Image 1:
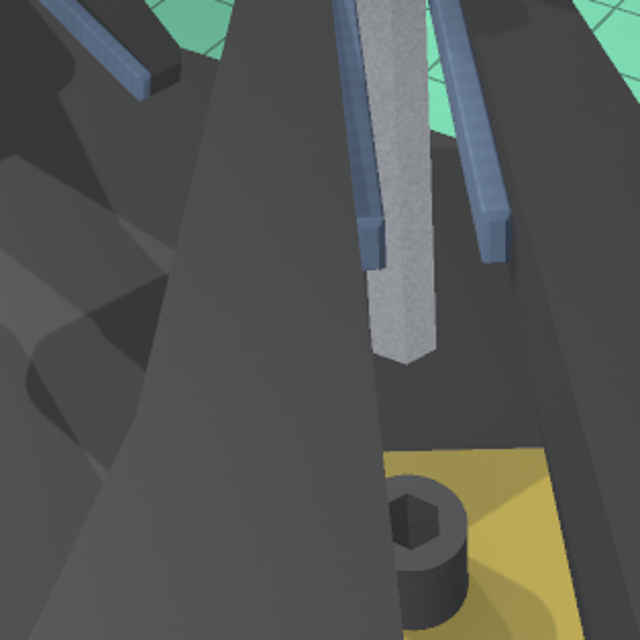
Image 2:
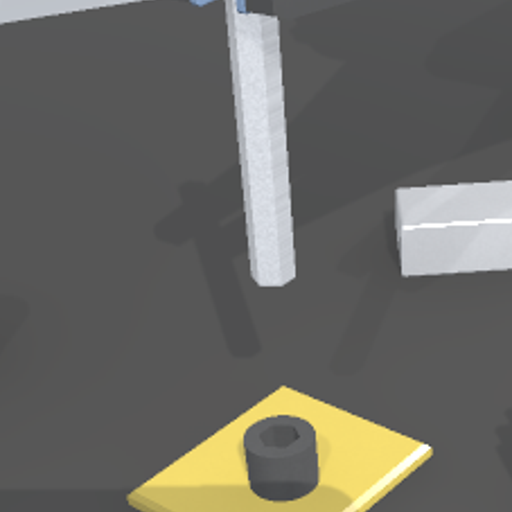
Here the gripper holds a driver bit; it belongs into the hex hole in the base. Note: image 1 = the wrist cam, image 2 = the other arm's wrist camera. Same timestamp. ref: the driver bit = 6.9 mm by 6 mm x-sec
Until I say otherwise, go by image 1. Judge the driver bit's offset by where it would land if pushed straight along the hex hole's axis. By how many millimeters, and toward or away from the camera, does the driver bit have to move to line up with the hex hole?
2.5 mm away from the camera.
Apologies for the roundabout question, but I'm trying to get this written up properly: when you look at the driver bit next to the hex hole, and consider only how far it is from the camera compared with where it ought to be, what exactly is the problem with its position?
It's too close to the camera
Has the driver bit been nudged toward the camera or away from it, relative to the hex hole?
Toward it
